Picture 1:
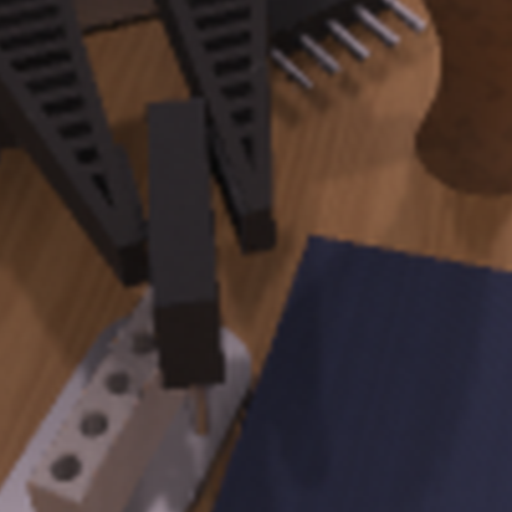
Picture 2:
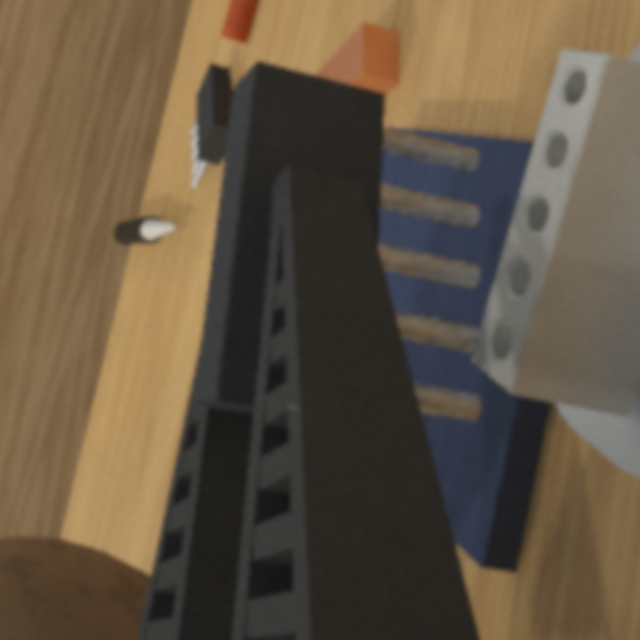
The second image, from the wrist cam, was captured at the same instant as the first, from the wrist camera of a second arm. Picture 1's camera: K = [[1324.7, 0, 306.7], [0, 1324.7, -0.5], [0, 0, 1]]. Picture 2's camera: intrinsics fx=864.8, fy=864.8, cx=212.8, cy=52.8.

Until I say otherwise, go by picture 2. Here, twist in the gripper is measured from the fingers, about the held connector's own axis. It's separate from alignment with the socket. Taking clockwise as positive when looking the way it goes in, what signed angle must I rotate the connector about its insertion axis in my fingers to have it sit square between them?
-12°

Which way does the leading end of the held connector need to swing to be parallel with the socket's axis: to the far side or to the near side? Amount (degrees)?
0°

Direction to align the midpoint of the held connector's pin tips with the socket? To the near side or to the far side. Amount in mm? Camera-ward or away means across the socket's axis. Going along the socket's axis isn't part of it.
10.0 mm to the near side

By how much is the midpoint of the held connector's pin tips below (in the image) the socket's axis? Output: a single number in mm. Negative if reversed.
9.4

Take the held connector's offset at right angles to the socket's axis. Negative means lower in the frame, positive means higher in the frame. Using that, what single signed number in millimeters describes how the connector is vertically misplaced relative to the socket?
-9.4 mm

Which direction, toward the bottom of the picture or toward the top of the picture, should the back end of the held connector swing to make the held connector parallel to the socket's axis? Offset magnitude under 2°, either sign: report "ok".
ok

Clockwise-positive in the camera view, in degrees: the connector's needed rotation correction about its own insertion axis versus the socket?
28°

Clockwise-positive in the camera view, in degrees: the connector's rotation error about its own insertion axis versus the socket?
-28°
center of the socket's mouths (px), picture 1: [118, 381]
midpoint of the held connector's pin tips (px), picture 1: [196, 341]
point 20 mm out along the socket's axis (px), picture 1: [102, 299]
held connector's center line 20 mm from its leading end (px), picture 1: [187, 258]
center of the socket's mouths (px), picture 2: [535, 213]
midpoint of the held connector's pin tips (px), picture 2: [472, 276]
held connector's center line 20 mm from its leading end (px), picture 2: [332, 246]
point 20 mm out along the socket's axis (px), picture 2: [386, 175]
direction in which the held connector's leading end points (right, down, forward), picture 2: [0.95, 0.24, 0.21]
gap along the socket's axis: 0.4 mm
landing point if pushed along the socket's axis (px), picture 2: [475, 276]
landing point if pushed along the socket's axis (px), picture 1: [196, 343]

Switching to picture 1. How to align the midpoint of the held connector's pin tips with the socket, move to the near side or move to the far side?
near side

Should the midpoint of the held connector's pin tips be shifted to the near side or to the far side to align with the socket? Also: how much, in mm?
4.1 mm to the near side

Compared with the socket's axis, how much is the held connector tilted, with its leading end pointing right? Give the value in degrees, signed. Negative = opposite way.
-1
